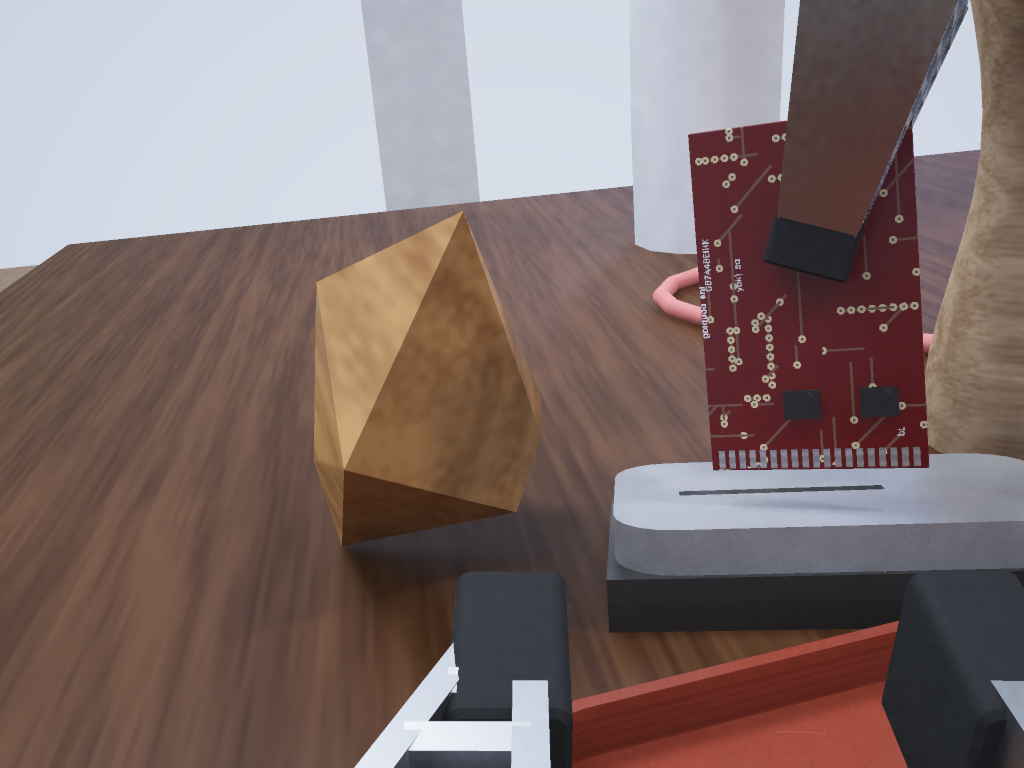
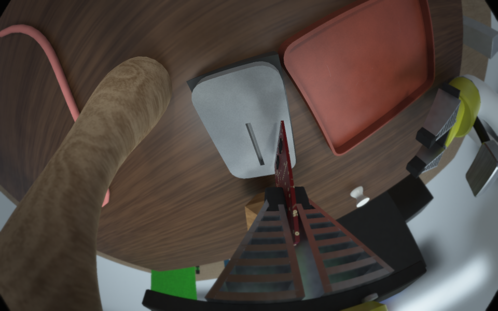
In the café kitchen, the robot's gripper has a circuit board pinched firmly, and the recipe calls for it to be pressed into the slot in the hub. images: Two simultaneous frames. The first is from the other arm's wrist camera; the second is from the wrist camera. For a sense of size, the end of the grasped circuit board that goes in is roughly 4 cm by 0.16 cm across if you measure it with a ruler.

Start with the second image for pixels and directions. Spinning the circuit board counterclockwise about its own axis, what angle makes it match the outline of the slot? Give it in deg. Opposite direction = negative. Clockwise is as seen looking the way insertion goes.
16
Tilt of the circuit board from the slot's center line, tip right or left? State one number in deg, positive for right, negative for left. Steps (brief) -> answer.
Tip at [278, 145]
30 mm back along its center line: [282, 184]
If it were straight, that would be at [283, 183]
The difference has a component of 1.2 px left
At about 1.86 px/mm, that's 1.2 / 1.86 = 0.6 mm
Its tail end leans asin(0.6 / 30) = 1° that way, so its tip points right
Answer: 1
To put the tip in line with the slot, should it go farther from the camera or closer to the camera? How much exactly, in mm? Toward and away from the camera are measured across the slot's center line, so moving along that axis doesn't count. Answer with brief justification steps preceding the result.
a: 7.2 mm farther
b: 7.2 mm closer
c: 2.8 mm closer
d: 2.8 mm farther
The second image: tip at [278, 145], slot at [256, 146]
The first image: tip at [817, 468], slot at [779, 490]
Let g be the gap along the axis, d the offset away from the second image's camera, and s the offset to the right in the second image
s ≈ 15.2 mm
In the second image it looks -0.6 mm out along the axis: 0.68 g + 0.73 d - 0.07 s = -0.6
In the first image it looks 4.2 mm out along the axis: 0.97 g - 0.26 s = 4.2
Solving: g = 8.4 mm, d = -7.2 mm
Answer: a
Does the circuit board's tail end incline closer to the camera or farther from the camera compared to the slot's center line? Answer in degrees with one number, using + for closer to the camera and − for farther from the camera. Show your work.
Tip at [278, 145]
30 mm back along its center line: [282, 184]
If it were straight, that would be at [283, 183]
The difference has a component of 1.3 px farther from the camera
At about 1.06 px/mm, that's 1.3 / 1.06 = 1.2 mm
Its tail end leans asin(1.2 / 30) = 2° that way, so its tip points closer to the camera
Answer: -2
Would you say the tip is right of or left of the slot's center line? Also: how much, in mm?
15.2 mm right
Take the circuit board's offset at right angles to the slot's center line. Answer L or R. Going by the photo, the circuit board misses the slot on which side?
R
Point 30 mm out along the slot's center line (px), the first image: [776, 348]
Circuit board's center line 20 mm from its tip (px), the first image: [811, 365]
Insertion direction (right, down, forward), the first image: [0.06, 0.99, 0.15]
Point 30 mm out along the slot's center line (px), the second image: [256, 180]
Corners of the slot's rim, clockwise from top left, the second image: [245, 123], [250, 122], [264, 164], [260, 165]
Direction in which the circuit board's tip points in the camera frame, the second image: [0.04, -0.75, 0.66]
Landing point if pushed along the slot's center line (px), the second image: [277, 136]
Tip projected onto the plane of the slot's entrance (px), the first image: [818, 510]
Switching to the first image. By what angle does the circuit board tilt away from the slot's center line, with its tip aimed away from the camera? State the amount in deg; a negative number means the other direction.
-1
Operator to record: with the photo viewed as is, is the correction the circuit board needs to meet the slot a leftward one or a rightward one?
Leftward
